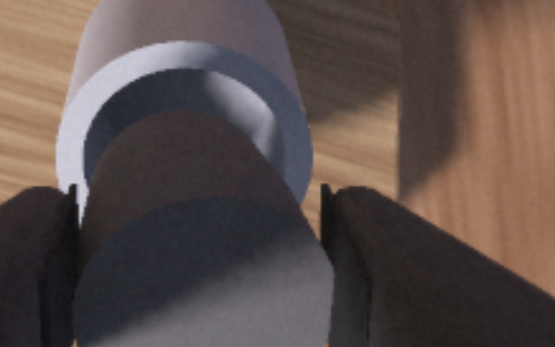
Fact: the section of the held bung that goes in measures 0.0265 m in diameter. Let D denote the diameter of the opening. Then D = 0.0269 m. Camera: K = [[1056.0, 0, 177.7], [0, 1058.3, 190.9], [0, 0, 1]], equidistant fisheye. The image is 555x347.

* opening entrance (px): [184, 163]
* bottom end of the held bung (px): [179, 191]
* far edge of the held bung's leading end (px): [180, 267]
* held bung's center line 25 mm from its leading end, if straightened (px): [180, 304]
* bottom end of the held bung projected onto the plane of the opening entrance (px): [179, 167]
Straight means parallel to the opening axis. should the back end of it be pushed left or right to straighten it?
left
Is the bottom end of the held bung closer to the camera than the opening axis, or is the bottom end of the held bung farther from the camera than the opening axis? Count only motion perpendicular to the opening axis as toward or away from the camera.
farther
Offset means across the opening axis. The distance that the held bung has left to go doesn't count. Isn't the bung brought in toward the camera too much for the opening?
No
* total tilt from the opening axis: 6 degrees
